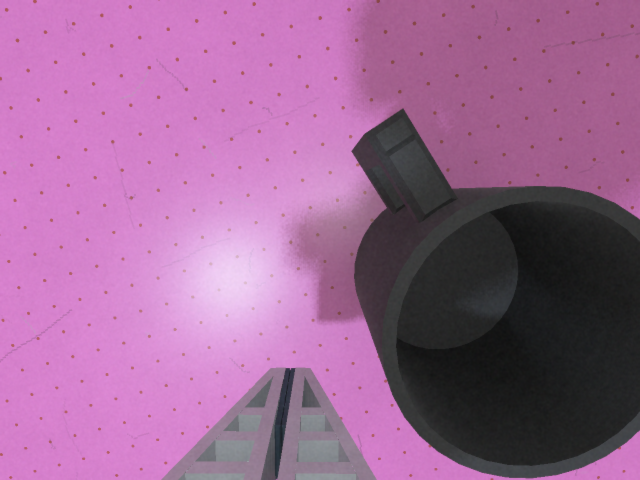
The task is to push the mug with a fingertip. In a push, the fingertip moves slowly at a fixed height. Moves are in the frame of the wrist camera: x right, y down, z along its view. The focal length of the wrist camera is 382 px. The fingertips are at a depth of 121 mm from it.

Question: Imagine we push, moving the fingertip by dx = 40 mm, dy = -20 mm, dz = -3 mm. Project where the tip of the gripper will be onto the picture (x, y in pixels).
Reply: (418, 326)

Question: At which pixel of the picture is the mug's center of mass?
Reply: (456, 278)

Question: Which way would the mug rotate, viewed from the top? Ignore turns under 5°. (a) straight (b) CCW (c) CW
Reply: a

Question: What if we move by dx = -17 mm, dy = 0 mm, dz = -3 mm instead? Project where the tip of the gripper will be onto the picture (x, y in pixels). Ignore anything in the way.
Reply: (236, 392)

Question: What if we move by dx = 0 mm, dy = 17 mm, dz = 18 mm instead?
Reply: (294, 416)

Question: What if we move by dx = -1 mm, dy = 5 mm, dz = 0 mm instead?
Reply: (288, 403)

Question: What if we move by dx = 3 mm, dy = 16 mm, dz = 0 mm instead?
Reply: (299, 439)

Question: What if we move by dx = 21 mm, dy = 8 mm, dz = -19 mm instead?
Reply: (364, 446)

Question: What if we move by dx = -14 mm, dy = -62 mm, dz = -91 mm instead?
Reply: (18, 42)
